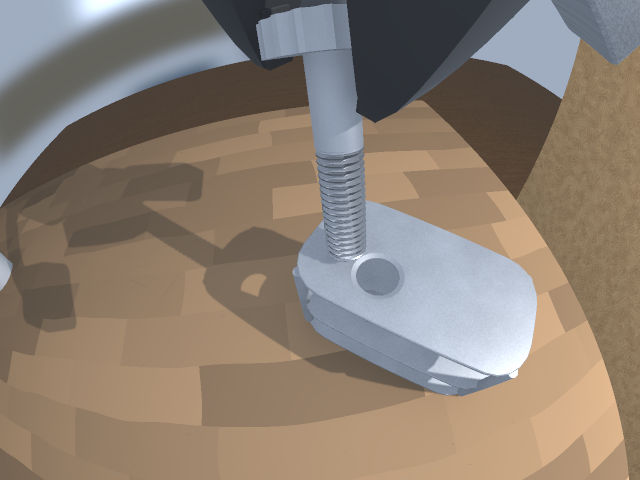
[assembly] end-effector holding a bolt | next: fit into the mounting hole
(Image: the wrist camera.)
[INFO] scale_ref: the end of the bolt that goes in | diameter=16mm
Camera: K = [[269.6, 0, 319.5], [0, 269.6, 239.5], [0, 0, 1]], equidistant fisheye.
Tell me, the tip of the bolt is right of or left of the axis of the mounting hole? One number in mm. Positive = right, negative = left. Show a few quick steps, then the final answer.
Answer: Tip at (346, 249), mounting hole at (378, 274)
Gap along the axis ≈ 2.8 mm
Pushed straight in, it lands at (346, 253)
Its miss has a component of 34.4 px left
Scale that way ≈ 2.49 px/mm
Offset = 34.4 / 2.49 = 13.8 mm
Answer: -13.8
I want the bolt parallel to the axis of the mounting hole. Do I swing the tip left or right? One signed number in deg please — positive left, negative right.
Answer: +6
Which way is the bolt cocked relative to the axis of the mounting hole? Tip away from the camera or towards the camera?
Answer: towards
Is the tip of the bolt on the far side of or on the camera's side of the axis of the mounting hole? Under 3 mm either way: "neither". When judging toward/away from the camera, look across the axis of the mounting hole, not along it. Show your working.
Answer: Tip at (346, 249), mounting hole at (378, 274)
Gap along the axis ≈ 2.8 mm
Pushed straight in, it lands at (346, 253)
Its miss has a component of 17.3 px away from the camera
Scale that way ≈ 2.08 px/mm
Offset = 17.3 / 2.08 = 8.3 mm
Answer: far side
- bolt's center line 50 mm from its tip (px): (337, 125)
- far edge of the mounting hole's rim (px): (379, 256)
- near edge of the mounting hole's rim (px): (376, 294)
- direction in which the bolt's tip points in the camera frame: [0.11, 0.78, 0.62]
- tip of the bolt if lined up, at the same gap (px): (379, 271)
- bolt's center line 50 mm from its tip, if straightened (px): (349, 138)
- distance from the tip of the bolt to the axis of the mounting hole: 16.1 mm
